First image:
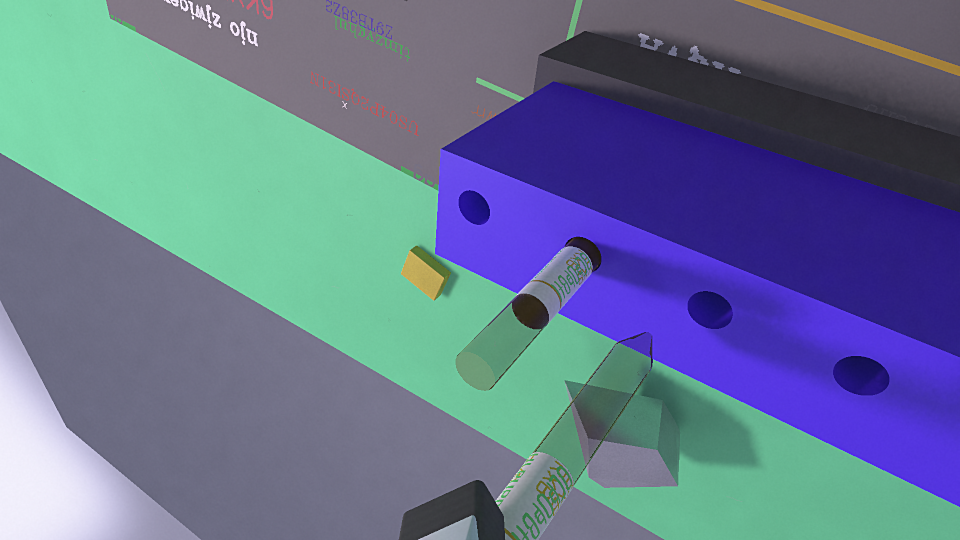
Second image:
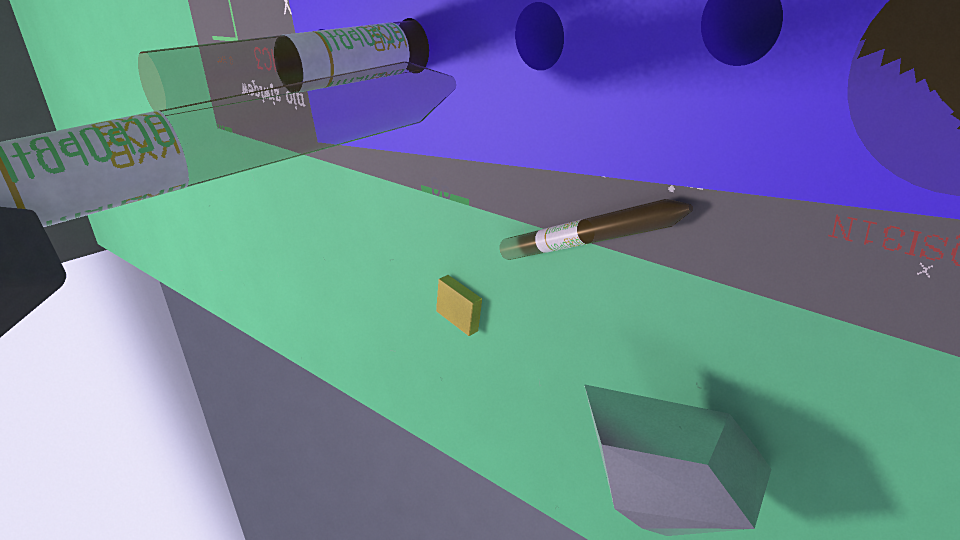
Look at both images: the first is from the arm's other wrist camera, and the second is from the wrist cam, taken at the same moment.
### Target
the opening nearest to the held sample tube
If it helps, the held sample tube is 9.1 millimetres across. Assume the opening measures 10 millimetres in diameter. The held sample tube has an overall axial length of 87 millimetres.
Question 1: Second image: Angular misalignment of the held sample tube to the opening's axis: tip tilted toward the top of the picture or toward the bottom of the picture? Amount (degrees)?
Up, 1.5°
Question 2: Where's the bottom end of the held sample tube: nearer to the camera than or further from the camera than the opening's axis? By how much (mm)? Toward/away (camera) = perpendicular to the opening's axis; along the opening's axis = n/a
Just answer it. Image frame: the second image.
Further, 10 mm
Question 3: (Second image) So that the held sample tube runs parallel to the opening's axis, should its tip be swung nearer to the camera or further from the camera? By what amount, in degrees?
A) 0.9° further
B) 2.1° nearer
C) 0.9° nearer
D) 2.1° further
D
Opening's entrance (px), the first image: (709, 310)
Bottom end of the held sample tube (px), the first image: (647, 336)
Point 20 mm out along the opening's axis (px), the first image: (680, 362)
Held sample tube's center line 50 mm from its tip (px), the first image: (530, 500)
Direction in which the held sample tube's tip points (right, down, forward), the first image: [0.57, -0.49, 0.65]
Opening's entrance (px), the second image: (538, 36)
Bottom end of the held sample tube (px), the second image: (451, 83)
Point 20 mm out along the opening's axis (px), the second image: (441, 52)
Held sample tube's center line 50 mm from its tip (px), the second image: (109, 164)
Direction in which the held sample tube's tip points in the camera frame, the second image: [0.73, -0.35, 0.58]
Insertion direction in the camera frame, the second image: [0.72, -0.33, 0.61]
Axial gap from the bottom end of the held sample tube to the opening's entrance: 11 mm
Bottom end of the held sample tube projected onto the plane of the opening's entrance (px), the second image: (499, 73)
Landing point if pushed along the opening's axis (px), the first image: (664, 310)
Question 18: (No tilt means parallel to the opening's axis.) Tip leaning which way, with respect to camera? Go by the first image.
Toward the camera.
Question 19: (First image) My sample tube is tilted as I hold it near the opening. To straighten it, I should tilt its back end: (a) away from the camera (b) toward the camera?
b
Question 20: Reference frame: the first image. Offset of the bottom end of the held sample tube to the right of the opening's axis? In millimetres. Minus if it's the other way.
-8
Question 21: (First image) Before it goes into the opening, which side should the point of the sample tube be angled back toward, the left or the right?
It should be angled back toward the left.
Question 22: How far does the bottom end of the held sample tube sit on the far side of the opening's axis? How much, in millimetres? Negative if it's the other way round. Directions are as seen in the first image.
6
